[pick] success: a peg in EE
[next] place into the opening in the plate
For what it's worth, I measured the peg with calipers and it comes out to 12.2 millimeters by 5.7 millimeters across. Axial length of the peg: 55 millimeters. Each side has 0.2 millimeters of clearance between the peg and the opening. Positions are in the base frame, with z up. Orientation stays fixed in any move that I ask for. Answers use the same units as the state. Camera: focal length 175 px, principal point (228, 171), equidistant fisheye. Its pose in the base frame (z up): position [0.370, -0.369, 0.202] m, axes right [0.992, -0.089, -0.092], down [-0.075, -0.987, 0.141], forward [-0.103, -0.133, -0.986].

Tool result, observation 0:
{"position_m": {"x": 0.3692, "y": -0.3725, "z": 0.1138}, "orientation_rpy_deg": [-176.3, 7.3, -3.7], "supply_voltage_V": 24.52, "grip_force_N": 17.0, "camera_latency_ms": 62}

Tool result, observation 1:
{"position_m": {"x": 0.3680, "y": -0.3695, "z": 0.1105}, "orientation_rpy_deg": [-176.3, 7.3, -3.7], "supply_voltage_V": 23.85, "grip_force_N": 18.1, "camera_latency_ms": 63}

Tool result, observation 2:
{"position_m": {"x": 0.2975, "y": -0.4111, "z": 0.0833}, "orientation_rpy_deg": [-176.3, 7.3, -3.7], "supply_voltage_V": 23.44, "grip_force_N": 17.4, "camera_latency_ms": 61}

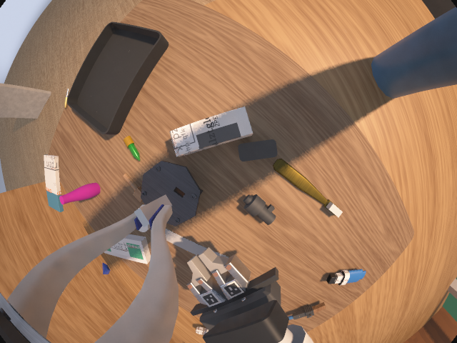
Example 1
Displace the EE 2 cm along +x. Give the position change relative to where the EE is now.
{"x": 0.0200, "y": 0.0000, "z": 0.0000}
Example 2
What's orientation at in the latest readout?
[-176.3, 7.3, -3.7]
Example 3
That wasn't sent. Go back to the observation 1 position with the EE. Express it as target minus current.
{"x": 0.0705, "y": 0.0416, "z": 0.0272}
